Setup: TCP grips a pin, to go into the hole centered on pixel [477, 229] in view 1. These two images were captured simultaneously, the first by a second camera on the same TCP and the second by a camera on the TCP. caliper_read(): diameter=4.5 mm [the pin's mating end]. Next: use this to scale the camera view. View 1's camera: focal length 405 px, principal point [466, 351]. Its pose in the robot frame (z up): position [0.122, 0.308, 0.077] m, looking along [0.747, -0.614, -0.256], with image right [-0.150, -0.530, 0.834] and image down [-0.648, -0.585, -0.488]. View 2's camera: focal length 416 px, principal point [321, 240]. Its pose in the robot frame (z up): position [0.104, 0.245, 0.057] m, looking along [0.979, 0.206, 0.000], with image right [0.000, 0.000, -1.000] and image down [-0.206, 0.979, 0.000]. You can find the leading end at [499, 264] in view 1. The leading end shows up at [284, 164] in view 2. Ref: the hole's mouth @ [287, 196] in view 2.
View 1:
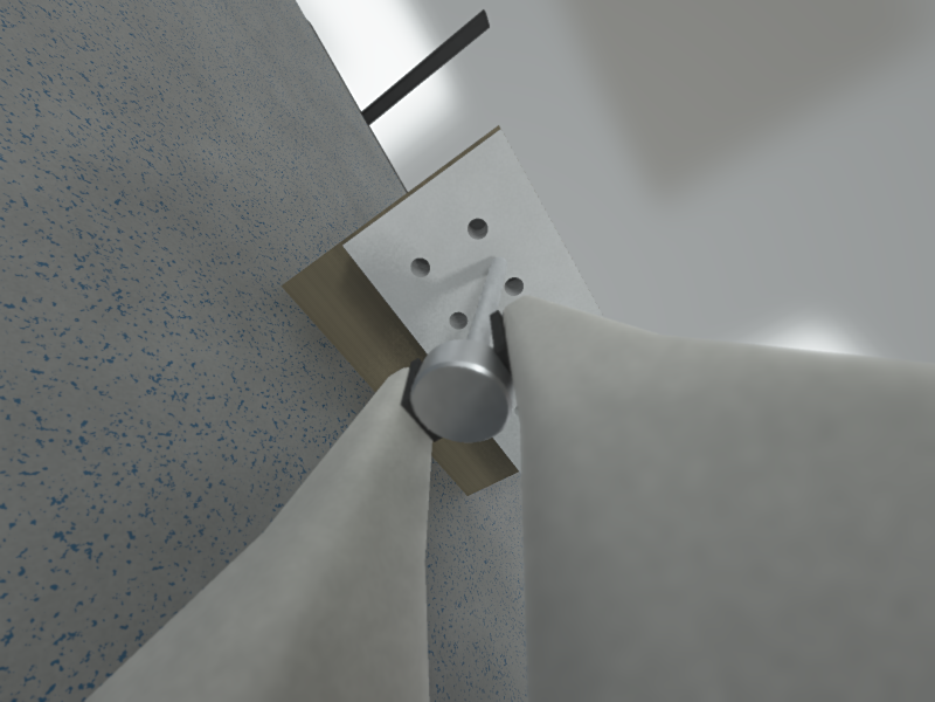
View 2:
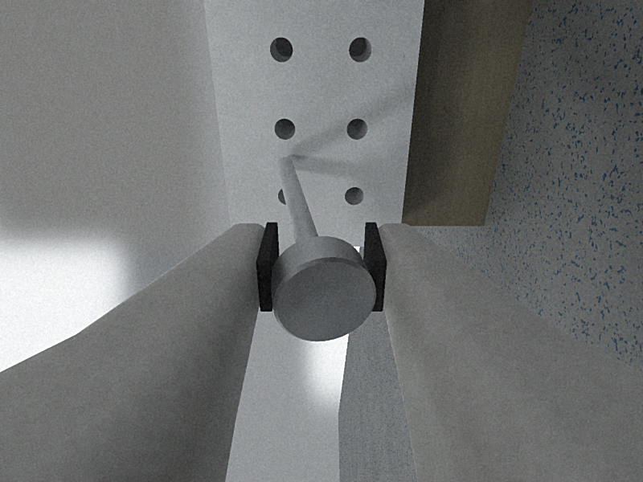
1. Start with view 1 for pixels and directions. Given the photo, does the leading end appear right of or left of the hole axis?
Right
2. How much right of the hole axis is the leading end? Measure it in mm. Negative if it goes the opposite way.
+6.1
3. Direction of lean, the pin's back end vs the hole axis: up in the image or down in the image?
Down
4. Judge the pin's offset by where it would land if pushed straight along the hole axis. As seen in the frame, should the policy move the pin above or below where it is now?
Above
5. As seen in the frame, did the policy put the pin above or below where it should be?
Below
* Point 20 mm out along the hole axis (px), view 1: [478, 244]
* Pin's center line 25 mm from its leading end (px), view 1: [489, 301]
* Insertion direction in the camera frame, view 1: [0.01, -0.45, 0.90]
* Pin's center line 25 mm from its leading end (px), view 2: [295, 200]
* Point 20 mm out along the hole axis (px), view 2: [282, 227]
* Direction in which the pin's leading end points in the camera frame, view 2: [-0.17, -0.48, 0.86]
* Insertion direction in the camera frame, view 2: [0.00, -0.49, 0.87]
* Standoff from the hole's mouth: 3.3 mm
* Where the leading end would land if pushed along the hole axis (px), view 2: [285, 160]
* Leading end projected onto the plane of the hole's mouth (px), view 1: [498, 261]
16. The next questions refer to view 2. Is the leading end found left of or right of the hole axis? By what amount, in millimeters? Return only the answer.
Left, 2.6 mm
